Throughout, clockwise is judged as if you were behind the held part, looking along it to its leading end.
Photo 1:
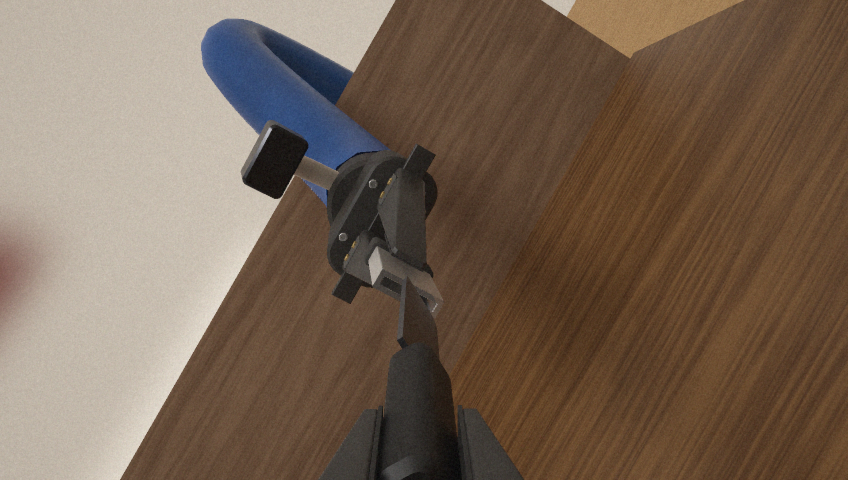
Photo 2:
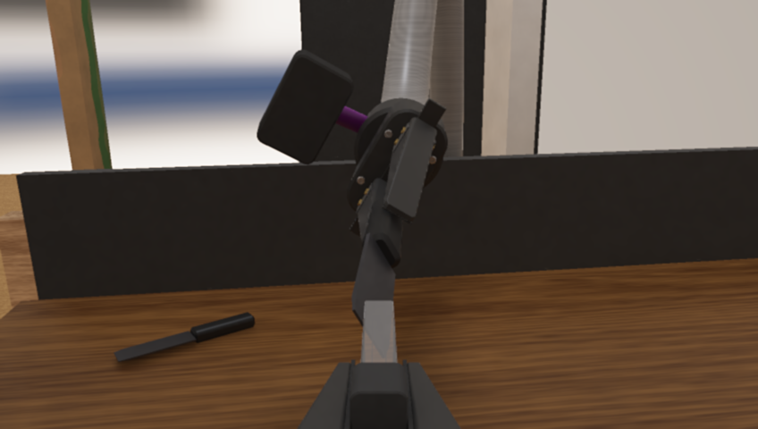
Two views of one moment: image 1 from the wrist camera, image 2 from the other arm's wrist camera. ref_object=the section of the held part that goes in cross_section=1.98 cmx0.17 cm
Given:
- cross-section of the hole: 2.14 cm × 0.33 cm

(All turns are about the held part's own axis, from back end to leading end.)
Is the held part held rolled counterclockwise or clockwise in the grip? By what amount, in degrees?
counterclockwise, 30 degrees
